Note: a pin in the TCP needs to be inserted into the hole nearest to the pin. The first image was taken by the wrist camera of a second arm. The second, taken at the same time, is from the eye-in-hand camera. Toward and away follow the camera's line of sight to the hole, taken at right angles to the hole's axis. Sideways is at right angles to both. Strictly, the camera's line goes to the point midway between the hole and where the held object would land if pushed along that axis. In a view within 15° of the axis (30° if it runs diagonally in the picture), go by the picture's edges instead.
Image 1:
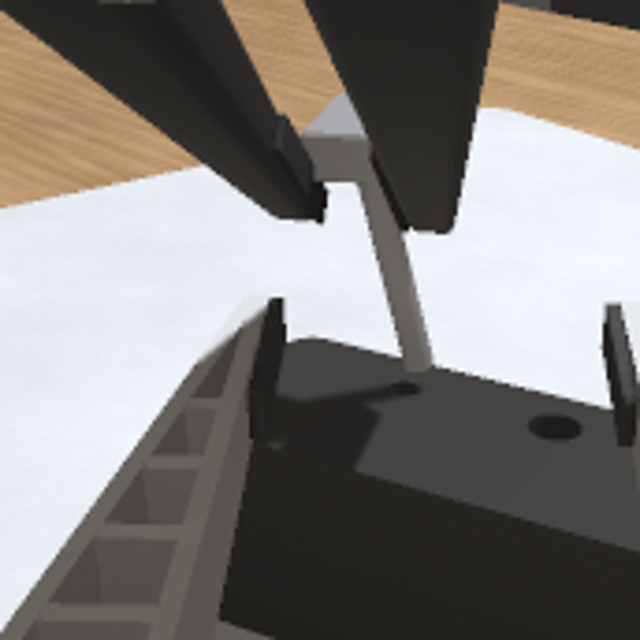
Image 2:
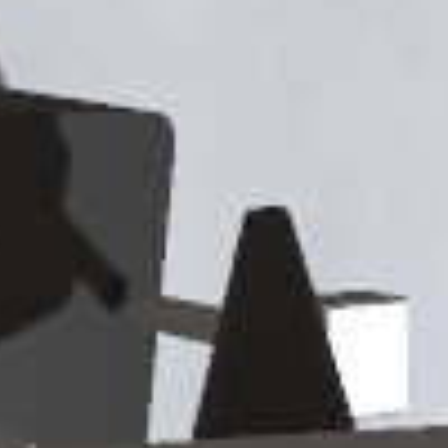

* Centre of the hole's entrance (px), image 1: [404, 388]
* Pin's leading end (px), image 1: [419, 363]
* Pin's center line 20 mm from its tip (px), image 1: [394, 265]
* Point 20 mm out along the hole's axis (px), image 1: [407, 280]
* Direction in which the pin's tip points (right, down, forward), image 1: [0.19, 0.81, 0.56]
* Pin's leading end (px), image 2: [144, 310]
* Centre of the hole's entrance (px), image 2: [115, 291]
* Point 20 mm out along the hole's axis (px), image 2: [221, 322]
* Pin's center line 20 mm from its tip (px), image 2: [226, 328]
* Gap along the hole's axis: 4.7 mm
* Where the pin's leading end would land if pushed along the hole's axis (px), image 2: [120, 303]
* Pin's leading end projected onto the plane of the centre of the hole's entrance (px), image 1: [418, 388]
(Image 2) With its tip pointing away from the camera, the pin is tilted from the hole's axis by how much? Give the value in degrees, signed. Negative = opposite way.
+17
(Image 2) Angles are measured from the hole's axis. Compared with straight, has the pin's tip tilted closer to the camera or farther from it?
Farther from the camera.
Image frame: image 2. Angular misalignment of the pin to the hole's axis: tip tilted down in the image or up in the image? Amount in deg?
Down, 2°
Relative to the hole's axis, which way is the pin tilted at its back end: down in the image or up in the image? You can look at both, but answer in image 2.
Up
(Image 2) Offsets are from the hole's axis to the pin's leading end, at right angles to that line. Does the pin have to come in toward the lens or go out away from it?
in
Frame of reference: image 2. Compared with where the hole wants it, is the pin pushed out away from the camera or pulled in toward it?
Pushed out
